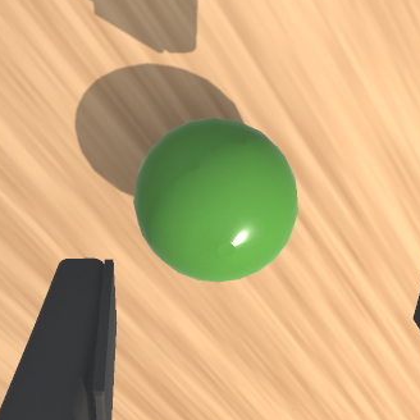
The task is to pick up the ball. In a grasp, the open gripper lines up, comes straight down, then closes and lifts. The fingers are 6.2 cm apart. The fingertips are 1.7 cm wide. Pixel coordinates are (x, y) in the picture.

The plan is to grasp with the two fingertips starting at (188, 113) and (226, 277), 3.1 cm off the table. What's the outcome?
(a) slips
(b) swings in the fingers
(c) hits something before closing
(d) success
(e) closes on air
d
